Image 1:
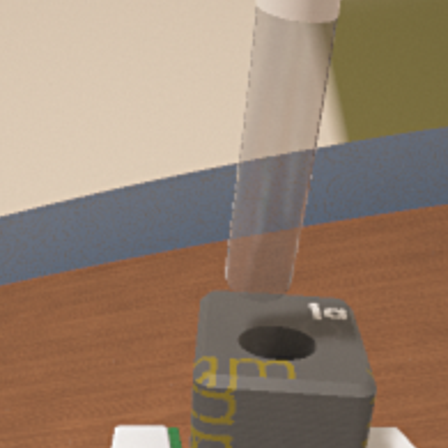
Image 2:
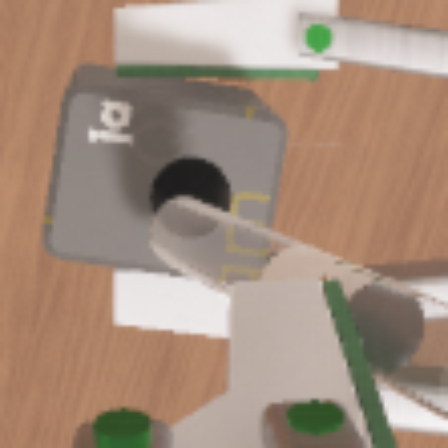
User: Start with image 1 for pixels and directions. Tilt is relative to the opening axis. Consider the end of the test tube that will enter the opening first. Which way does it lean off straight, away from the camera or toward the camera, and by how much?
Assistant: Away from the camera, 16°
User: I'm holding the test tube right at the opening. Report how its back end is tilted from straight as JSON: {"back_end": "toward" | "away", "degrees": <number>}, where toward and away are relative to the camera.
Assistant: {"back_end": "toward", "degrees": 16}
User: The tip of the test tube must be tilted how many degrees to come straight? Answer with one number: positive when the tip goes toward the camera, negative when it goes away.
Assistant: +16°
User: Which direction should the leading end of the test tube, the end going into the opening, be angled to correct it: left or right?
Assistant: right
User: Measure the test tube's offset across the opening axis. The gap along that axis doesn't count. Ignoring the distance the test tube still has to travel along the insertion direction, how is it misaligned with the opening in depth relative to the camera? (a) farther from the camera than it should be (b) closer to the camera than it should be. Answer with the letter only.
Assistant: a
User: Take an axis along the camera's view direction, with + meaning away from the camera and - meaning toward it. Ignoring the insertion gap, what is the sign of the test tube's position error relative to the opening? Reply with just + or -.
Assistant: +
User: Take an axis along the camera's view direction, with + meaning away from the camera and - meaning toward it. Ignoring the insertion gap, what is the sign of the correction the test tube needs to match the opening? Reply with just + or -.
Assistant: -
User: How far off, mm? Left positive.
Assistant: 3.7 mm
